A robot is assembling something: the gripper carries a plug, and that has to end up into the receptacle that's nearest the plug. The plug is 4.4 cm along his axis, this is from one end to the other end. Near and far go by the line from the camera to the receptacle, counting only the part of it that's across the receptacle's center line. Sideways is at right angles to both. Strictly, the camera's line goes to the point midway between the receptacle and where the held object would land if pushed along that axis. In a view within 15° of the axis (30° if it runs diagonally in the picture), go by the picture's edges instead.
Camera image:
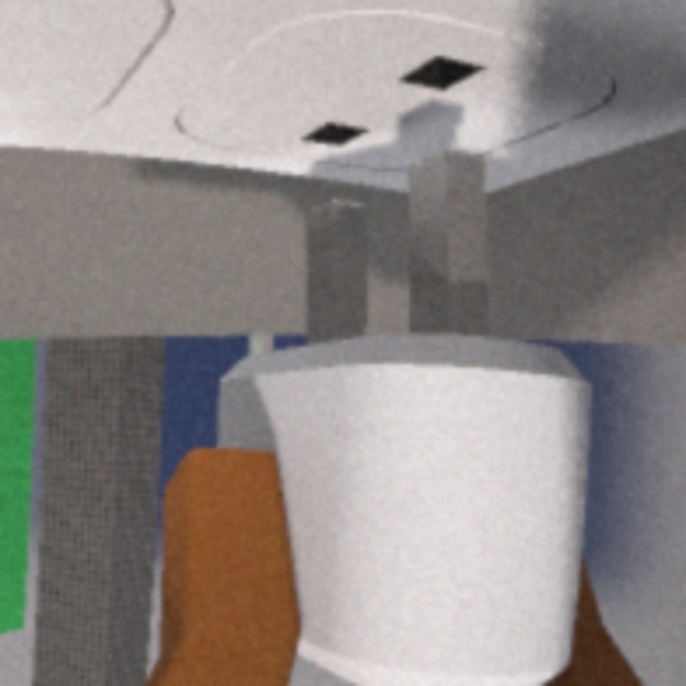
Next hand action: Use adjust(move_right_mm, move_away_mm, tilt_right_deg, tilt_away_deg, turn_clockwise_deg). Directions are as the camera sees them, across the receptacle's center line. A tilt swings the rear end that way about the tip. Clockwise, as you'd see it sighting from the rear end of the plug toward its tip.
adjust(0.0, -0.1, 0, 0, 0)
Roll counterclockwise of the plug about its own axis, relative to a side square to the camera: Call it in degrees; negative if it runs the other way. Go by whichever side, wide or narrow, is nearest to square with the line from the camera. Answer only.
-29
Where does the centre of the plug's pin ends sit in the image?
(385, 184)
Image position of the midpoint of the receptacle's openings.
(382, 106)
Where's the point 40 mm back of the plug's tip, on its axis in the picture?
(371, 606)
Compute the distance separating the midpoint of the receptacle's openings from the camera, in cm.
10.3 cm
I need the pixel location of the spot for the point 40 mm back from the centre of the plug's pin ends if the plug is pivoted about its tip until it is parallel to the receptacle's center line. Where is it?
(370, 605)
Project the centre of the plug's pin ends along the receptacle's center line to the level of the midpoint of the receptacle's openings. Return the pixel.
(382, 107)
